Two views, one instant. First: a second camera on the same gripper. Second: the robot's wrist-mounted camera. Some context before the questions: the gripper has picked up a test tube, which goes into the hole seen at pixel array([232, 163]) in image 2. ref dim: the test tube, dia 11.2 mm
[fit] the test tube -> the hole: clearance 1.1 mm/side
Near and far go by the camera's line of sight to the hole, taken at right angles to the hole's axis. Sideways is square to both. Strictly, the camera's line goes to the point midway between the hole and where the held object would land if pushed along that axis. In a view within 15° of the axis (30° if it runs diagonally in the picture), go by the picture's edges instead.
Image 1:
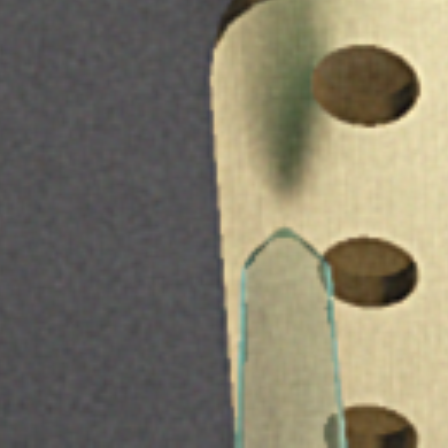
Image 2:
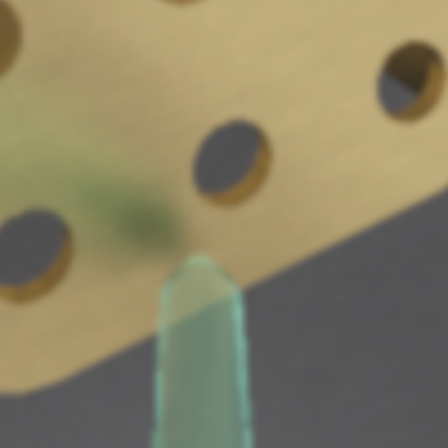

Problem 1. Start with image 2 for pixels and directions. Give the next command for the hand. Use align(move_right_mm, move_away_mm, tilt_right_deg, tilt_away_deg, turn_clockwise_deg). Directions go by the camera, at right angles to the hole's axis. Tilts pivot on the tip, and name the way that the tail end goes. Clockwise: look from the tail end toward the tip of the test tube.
align(12.9, -5.7, 17, 15, 0)
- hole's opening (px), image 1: [368, 273]
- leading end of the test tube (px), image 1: [284, 237]
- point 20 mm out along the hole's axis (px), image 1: [366, 426]
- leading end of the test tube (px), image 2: [199, 263]
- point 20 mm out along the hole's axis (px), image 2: [293, 227]
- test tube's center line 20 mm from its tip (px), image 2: [201, 347]
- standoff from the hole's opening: 3 mm
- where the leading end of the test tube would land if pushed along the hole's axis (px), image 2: [192, 254]
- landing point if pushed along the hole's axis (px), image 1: [285, 218]
